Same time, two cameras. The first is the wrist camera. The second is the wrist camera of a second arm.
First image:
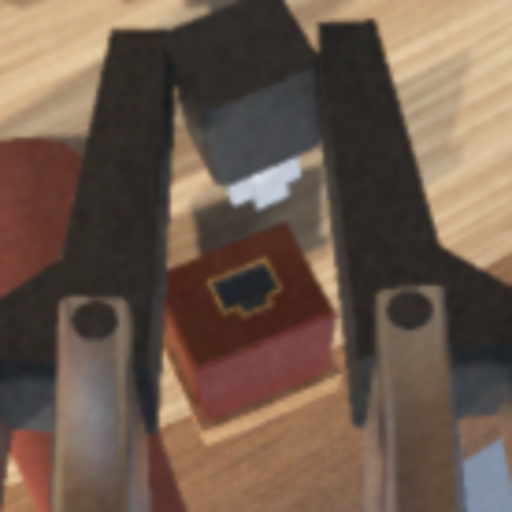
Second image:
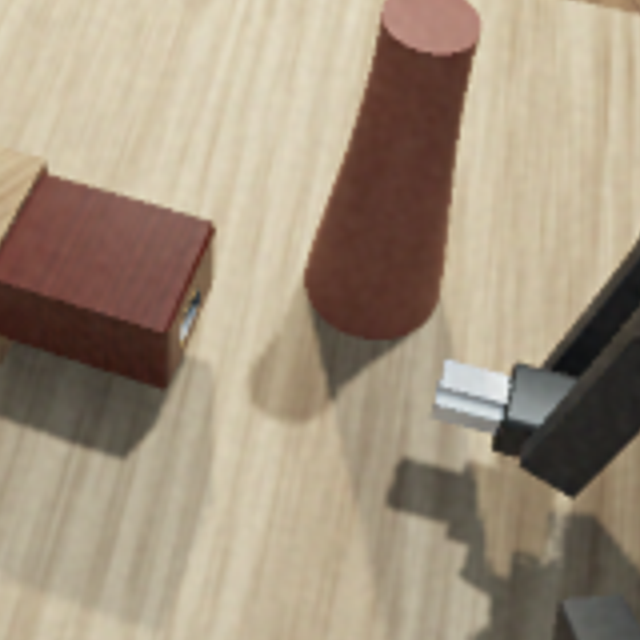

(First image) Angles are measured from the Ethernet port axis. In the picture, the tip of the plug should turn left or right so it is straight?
left
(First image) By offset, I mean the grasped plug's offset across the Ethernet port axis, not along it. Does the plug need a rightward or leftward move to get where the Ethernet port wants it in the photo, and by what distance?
Leftward, 3.8 mm
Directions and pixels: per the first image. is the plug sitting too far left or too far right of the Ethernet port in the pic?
too far right
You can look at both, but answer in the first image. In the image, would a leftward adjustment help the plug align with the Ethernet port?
Yes
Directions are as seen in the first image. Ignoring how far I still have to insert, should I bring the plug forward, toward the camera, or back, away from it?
I should bring it back.
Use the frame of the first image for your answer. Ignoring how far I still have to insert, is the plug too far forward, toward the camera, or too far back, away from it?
It's too far forward.
